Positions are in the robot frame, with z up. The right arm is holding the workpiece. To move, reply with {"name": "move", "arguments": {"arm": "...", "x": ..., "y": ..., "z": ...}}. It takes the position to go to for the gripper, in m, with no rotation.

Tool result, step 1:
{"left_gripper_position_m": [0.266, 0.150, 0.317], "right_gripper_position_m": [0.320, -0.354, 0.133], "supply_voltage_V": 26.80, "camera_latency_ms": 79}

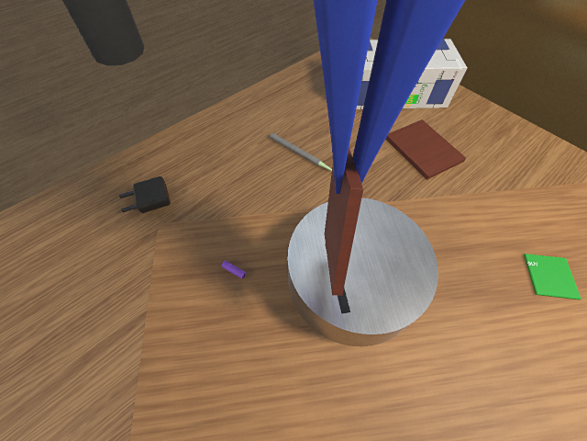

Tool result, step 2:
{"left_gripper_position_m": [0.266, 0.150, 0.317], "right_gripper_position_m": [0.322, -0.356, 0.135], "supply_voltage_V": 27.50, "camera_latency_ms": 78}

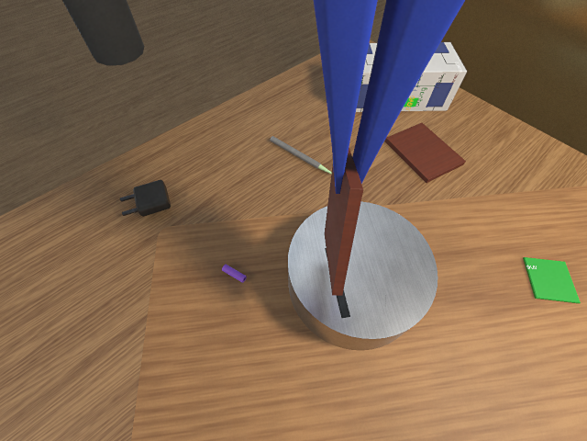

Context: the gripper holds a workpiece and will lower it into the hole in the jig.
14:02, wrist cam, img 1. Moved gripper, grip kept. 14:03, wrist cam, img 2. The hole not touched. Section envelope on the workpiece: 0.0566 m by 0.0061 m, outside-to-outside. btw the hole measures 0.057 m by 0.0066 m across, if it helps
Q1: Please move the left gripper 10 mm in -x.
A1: {"name": "move", "arguments": {"arm": "left", "x": 0.256, "y": 0.150, "z": 0.317}}
